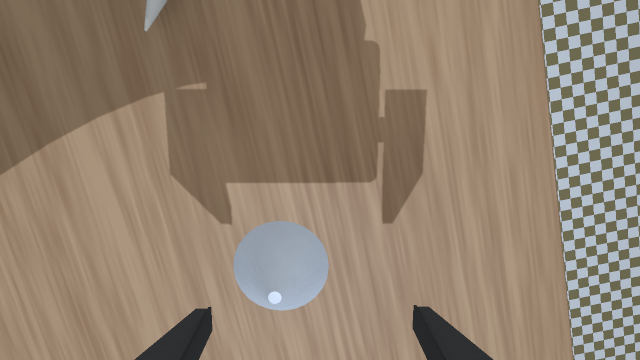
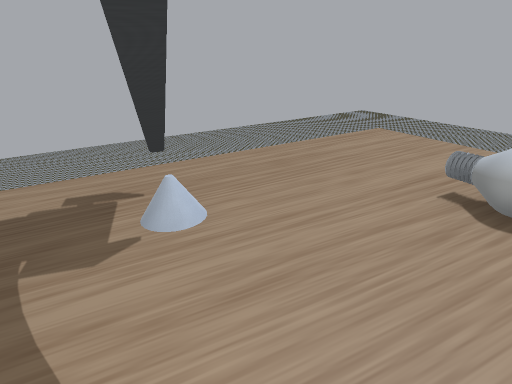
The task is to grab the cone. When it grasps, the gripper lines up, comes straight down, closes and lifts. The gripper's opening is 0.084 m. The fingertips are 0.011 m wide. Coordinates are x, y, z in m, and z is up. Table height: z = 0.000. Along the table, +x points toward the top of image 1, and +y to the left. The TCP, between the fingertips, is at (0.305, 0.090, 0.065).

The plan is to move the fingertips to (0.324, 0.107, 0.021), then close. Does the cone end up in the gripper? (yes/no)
no
